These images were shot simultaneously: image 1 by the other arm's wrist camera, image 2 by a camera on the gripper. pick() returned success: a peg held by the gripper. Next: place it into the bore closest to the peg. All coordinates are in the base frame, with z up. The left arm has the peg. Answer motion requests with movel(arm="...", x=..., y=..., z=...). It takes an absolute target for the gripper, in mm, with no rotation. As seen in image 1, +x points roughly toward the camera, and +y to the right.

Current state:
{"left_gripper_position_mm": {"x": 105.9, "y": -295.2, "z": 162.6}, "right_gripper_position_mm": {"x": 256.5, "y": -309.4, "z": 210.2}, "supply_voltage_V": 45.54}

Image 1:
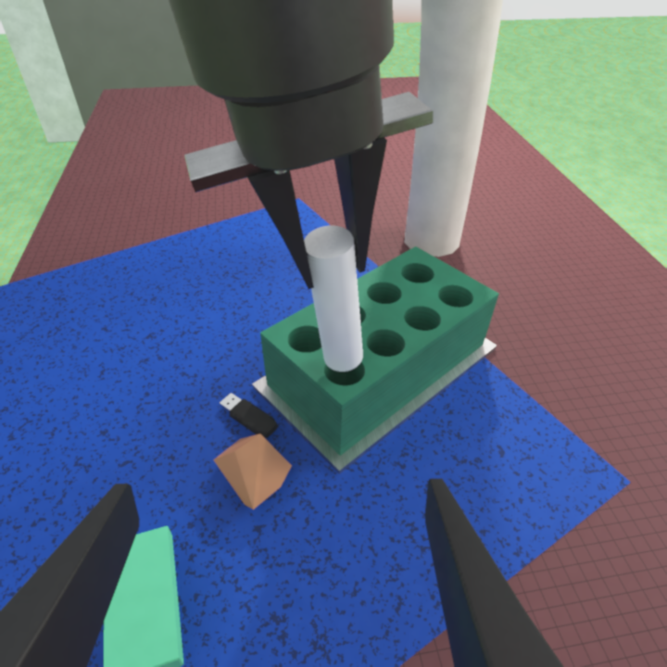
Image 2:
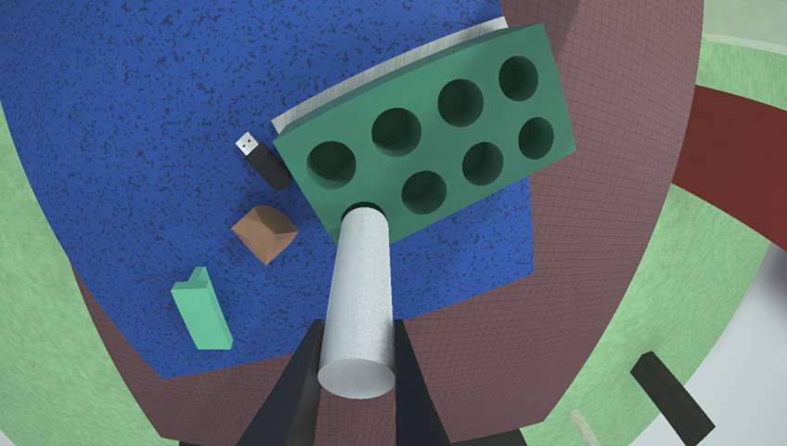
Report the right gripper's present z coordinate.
210.2 mm
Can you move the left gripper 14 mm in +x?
movel(arm="left", x=119.9, y=-295.2, z=162.6)
